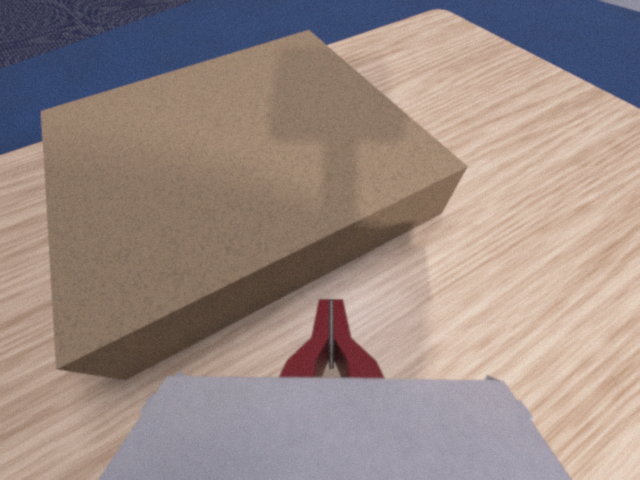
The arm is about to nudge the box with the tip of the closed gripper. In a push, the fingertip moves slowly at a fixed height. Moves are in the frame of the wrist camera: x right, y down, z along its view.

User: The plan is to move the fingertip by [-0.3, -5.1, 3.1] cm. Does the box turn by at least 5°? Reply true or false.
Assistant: true

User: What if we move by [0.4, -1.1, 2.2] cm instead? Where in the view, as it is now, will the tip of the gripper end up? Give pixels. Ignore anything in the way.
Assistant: [337, 278]

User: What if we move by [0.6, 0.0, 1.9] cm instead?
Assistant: [341, 300]

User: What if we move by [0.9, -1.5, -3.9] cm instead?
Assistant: [364, 291]

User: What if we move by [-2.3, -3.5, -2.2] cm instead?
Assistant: [273, 231]
